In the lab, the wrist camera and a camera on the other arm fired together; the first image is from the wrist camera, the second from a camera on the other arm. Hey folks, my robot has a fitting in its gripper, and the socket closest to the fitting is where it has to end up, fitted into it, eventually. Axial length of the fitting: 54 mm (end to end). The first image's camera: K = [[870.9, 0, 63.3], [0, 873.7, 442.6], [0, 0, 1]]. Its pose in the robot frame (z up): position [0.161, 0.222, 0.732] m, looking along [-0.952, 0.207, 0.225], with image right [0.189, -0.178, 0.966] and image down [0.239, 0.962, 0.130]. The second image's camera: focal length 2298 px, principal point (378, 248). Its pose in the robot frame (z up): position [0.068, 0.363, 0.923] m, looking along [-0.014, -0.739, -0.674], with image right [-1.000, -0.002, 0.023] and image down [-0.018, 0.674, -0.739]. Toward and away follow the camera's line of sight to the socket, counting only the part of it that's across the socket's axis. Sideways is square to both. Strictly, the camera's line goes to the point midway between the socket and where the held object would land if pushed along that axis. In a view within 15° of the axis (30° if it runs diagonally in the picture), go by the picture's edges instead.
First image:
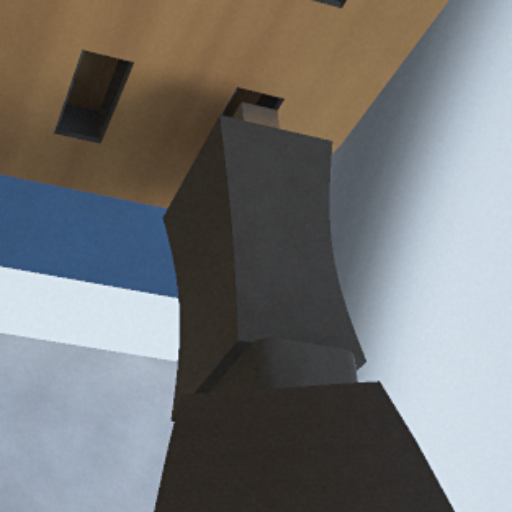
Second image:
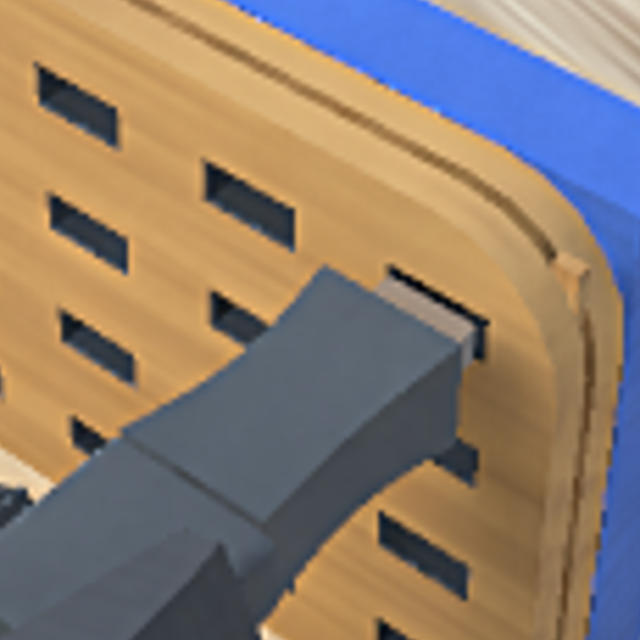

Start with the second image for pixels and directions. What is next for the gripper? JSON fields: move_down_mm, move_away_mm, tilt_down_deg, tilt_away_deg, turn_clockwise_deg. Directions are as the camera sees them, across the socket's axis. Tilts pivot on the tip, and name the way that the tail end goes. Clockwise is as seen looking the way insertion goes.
{"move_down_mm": 0.0, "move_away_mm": 0.2, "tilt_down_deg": 0, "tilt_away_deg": 0, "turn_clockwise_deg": 0}
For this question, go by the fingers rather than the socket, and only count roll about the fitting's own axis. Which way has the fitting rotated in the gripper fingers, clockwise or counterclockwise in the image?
Clockwise
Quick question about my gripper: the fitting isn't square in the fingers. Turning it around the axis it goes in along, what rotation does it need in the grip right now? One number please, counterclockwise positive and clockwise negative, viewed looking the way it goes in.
25.1°
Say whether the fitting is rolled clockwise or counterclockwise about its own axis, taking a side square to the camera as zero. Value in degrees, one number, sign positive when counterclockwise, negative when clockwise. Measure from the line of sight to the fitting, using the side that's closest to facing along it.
31.3
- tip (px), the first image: (238, 138)
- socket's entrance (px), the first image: (237, 132)
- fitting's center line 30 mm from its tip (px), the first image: (259, 360)
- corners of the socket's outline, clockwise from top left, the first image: (238, 90), (280, 100), (236, 170), (198, 162)
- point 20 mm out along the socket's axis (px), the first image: (250, 272)
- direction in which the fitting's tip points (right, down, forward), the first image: [0.02, -0.90, 0.44]
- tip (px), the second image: (432, 316)
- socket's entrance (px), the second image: (436, 313)
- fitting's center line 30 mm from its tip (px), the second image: (222, 499)
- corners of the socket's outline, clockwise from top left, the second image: (390, 267), (485, 321), (482, 359), (389, 305)
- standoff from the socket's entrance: 0.7 mm
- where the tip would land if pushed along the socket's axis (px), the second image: (437, 312)
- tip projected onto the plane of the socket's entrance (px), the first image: (238, 133)
